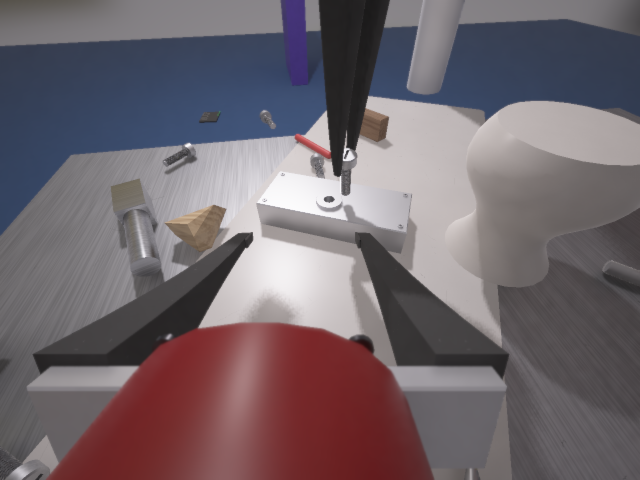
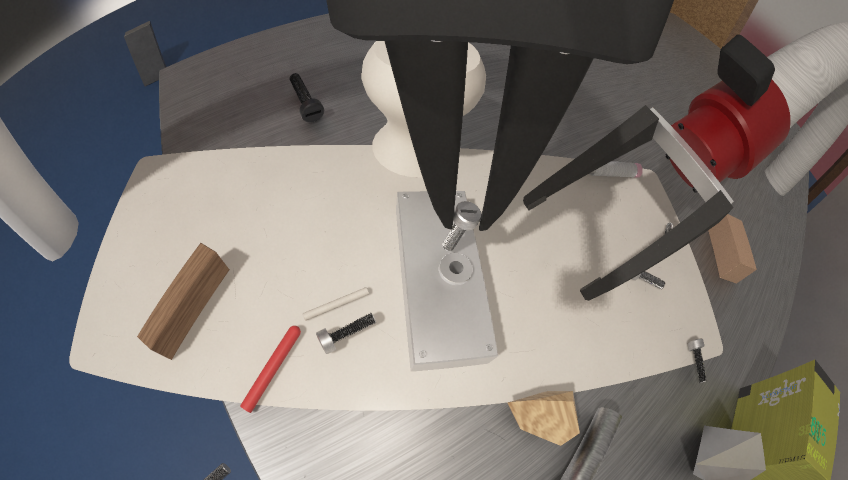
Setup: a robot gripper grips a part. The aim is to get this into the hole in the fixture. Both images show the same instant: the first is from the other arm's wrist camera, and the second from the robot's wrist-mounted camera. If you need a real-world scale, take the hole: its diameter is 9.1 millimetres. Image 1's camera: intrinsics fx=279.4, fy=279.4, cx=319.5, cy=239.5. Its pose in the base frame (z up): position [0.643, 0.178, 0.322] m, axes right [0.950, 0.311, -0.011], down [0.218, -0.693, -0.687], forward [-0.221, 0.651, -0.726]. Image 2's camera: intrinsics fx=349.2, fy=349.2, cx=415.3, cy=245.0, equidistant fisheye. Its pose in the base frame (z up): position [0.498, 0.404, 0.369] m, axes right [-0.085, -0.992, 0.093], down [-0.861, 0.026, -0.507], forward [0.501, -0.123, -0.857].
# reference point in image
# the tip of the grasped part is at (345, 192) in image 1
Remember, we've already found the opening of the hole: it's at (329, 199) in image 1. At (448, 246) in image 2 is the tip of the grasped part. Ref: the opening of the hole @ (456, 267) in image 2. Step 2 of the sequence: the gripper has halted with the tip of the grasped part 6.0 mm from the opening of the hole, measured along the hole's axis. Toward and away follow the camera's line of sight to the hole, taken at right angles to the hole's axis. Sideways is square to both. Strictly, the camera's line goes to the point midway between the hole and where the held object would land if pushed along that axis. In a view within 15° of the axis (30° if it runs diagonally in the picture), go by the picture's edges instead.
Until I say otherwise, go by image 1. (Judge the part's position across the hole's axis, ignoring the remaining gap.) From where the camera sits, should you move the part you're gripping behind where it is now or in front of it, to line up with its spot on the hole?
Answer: In front
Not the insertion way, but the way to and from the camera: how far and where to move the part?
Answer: 1.6 mm closer to the camera
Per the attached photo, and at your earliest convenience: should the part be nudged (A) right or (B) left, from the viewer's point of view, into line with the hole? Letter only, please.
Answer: B
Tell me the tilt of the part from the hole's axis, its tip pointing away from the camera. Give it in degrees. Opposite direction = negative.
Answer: 8.3
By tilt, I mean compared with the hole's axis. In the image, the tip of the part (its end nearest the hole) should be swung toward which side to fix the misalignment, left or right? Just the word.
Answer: left
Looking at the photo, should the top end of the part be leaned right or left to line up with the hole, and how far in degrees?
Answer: Right, 2.0°
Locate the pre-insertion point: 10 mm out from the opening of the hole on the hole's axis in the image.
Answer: (329, 189)
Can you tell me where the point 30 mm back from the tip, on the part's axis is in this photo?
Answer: (346, 162)
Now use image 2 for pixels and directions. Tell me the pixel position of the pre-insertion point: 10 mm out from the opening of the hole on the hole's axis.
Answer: (459, 259)
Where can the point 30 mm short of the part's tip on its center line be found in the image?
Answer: (465, 218)
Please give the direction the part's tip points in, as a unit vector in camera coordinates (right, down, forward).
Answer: [-0.24, 0.51, 0.83]
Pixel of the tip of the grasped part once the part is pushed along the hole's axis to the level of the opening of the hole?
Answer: (446, 250)
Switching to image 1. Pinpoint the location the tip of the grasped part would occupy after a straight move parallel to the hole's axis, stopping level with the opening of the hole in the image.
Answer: (345, 198)
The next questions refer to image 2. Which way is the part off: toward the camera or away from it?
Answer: Away from the camera, 8.8 mm.
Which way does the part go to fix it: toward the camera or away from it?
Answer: Toward the camera, 8.8 mm.
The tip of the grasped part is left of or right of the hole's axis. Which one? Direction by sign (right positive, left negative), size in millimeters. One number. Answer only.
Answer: -9.6
